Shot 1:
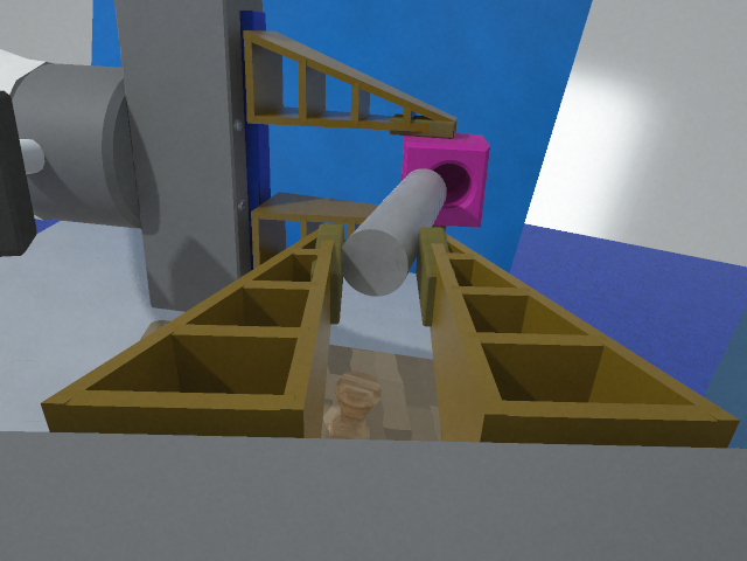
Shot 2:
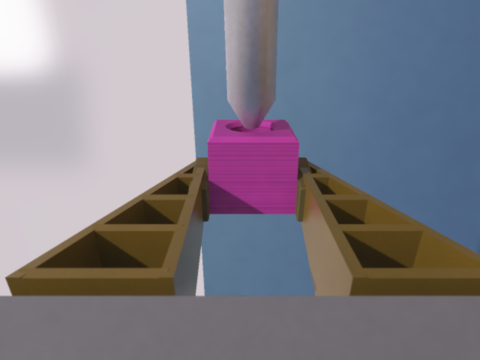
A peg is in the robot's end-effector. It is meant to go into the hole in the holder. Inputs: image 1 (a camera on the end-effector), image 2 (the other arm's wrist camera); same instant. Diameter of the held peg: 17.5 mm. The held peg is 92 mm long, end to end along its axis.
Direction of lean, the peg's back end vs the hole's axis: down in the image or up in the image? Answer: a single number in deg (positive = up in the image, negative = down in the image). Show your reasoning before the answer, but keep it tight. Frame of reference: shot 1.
Tip at (427, 186)
50 mm back along its center line: (404, 219)
If it were straight, that would be at (431, 224)
The difference has a component of 4.2 px up in the image
At about 3.09 px/mm, that's 4.2 / 3.09 = 1.4 mm
Its back end leans asin(1.4 / 50) = 2° that way, so its tip points down in the image
Final answer: 2
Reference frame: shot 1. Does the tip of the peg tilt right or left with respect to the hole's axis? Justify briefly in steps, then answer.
Tip at (427, 186)
50 mm back along its center line: (404, 219)
If it were straight, that would be at (431, 224)
The difference has a component of 27.9 px left
At about 3.22 px/mm, that's 27.9 / 3.22 = 8.7 mm
Its back end leans asin(8.7 / 50) = 10° that way, so its tip points right
Final answer: right
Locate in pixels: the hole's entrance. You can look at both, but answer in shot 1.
(449, 187)
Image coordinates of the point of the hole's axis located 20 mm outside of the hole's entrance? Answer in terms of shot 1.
(452, 200)
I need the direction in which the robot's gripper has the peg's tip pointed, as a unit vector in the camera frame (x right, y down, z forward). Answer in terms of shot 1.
[0.23, -0.35, 0.91]
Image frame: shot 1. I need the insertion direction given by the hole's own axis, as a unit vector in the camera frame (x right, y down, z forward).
[0.06, -0.39, 0.92]
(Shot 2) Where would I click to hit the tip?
(251, 125)
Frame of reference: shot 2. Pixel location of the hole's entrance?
(252, 126)
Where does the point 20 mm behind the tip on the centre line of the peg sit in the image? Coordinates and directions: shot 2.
(251, 72)
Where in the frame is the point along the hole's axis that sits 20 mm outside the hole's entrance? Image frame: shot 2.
(252, 74)
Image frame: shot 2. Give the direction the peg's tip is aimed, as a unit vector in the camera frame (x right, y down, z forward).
[0.02, 0.86, 0.51]
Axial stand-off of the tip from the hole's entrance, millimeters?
2.0 mm
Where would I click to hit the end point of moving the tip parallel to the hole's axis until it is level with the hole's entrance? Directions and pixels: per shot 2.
(251, 131)
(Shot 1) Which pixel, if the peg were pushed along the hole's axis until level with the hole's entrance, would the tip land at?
(427, 185)
